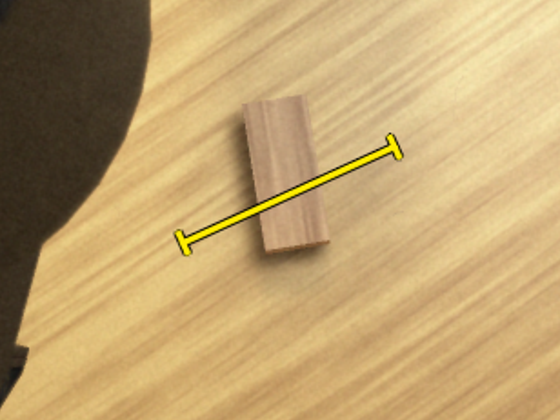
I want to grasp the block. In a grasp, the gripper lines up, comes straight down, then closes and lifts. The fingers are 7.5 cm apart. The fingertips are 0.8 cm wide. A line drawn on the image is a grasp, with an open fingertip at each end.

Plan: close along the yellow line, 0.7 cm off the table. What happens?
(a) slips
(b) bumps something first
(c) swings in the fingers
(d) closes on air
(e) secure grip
e
